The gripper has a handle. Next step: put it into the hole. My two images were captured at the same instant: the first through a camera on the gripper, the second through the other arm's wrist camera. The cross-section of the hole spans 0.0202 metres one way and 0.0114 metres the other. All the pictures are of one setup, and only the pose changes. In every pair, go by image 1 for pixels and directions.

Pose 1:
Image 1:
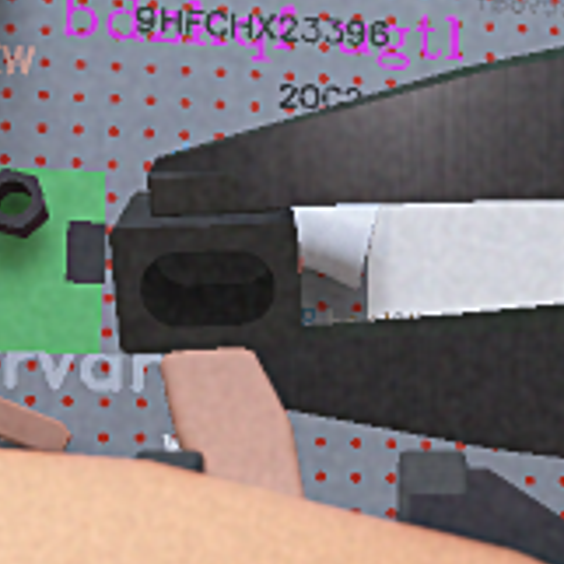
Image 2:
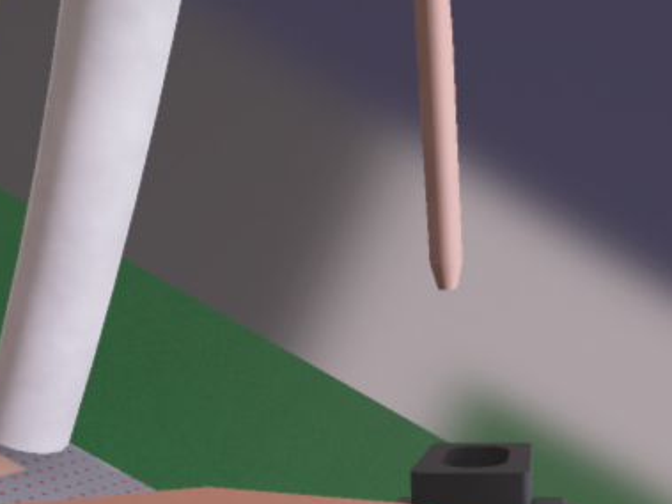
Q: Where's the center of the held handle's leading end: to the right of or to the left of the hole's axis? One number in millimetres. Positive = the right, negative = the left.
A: 0
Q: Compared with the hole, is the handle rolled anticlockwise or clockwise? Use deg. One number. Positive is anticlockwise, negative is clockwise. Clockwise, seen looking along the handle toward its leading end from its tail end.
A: -1.3
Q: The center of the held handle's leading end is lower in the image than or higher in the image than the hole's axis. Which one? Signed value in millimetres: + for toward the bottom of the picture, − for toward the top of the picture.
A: 4
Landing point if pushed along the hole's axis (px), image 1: [211, 315]

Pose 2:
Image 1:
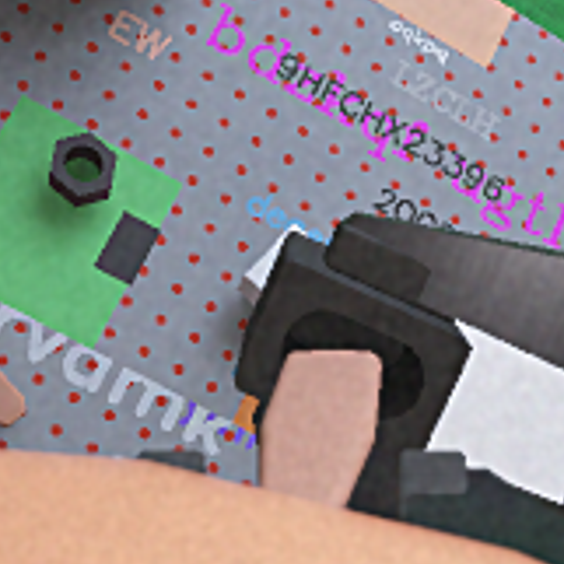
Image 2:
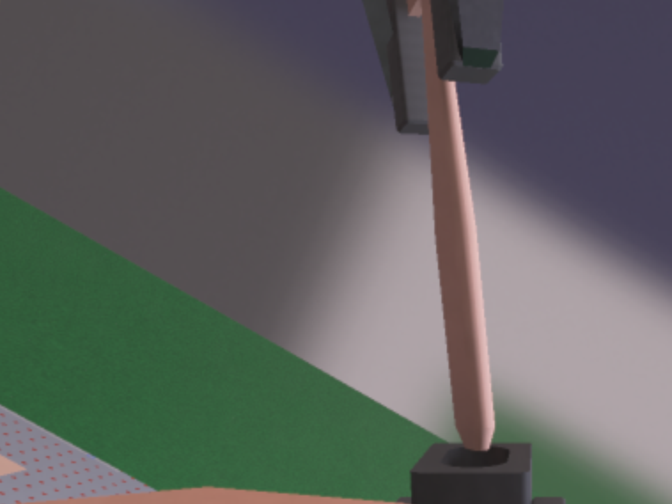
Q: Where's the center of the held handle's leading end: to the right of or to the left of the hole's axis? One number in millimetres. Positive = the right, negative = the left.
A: -3
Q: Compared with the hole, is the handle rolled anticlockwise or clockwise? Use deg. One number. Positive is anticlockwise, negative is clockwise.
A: 25.3
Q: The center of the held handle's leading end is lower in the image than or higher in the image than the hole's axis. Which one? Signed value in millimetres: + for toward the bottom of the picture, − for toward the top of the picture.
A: -1
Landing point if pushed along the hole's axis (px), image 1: [334, 358]

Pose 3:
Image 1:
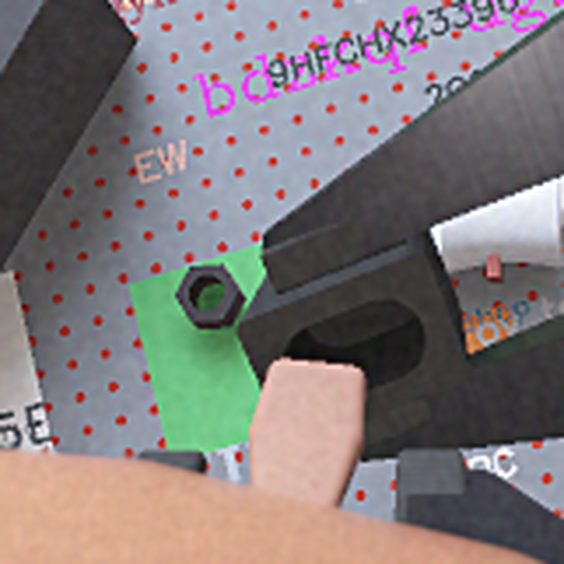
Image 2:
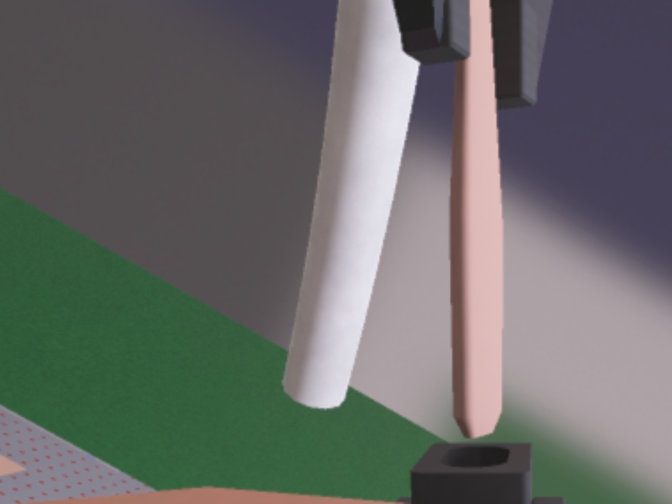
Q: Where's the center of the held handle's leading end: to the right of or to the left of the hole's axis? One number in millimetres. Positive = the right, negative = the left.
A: -5
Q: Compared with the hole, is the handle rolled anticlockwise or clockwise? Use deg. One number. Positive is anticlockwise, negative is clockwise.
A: -27.9
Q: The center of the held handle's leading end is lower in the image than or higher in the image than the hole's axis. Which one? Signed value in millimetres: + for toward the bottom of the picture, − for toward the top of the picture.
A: 2
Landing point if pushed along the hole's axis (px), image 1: [319, 366]

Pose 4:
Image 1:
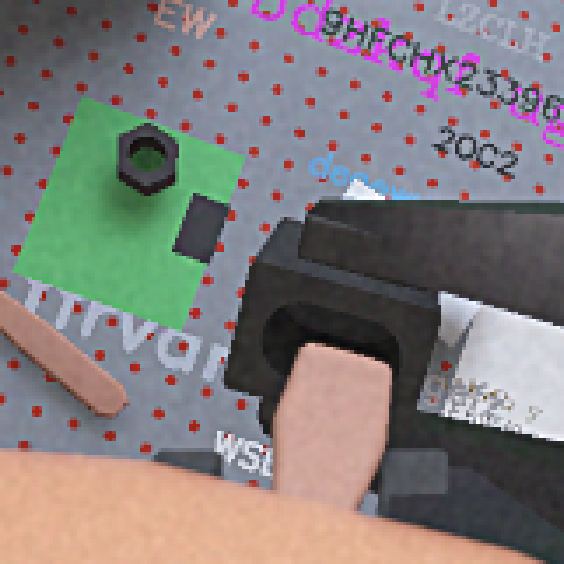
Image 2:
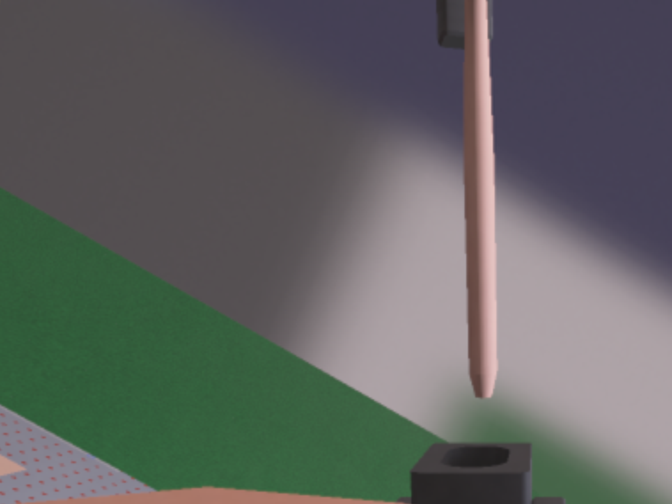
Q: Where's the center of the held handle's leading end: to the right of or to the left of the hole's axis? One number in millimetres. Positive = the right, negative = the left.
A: 3
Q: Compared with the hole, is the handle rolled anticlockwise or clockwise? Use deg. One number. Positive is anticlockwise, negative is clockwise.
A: 0.0
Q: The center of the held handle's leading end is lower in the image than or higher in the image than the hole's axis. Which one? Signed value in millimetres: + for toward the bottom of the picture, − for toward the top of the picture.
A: -1
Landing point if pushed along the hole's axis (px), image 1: [349, 343]
